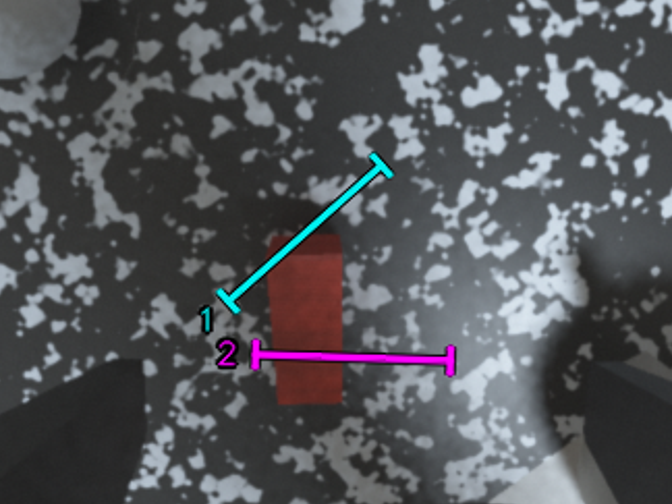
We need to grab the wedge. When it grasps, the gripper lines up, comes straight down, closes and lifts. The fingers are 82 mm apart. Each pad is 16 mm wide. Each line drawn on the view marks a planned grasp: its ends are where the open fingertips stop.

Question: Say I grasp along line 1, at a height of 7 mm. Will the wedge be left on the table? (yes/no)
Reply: yes
